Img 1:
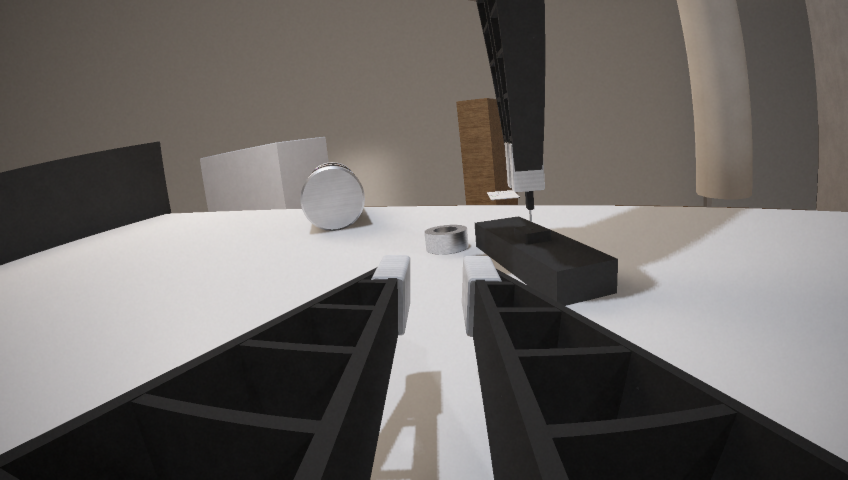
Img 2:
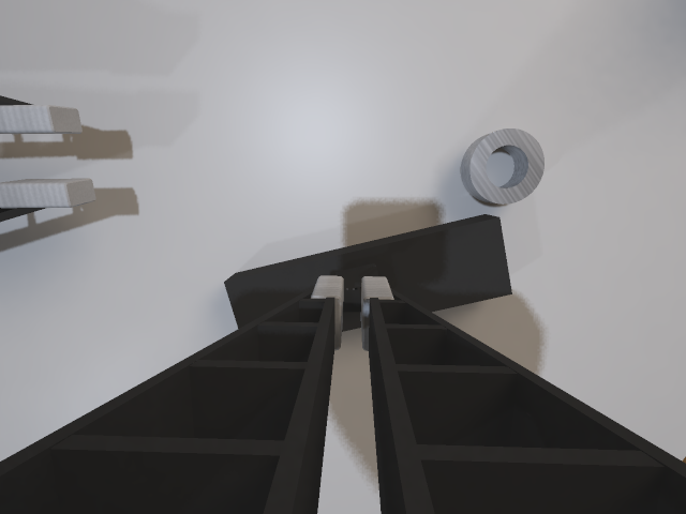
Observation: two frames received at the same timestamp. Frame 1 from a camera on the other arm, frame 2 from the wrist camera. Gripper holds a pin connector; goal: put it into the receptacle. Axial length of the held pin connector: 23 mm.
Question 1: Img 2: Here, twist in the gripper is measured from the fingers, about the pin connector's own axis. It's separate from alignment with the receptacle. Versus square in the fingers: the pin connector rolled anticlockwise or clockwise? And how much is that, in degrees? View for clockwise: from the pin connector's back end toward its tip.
Unclear from this view: somewhere between 20° clockwise and 13° anticlockwise. I'd look again from closer, or from another side.
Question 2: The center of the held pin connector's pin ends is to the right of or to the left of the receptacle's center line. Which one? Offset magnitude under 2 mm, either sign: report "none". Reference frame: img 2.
Left
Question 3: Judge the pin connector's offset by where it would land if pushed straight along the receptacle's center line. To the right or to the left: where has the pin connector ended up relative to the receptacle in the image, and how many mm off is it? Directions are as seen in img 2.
To the left, 3.4 mm
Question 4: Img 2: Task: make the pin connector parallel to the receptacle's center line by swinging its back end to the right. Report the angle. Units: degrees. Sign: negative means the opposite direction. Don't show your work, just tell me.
-1
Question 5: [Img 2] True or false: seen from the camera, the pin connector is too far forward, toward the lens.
True
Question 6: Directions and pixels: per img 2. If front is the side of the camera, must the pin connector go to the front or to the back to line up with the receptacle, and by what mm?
To the back, 1.4 mm.
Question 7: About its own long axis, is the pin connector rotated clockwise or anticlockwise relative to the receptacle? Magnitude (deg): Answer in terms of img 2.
Unclear from this view: probably between 22° clockwise and 11° anticlockwise. I'd look again from closer, or from another side.
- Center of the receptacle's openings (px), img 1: (532, 228)
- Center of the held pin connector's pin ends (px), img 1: (530, 221)
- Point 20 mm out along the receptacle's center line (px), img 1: (530, 193)
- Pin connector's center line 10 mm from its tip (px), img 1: (529, 203)
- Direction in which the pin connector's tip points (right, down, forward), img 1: [0.10, 0.97, 0.22]
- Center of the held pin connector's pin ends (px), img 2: (350, 289)
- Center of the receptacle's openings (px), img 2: (358, 288)
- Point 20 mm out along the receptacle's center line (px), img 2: (360, 303)
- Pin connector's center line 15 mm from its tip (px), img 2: (351, 300)
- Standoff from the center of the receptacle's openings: 5.1 mm
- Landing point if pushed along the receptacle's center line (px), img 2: (350, 286)
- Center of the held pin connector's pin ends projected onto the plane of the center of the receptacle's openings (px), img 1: (531, 230)
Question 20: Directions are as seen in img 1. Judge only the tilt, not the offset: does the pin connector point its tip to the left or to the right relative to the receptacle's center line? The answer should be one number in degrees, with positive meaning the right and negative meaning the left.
0
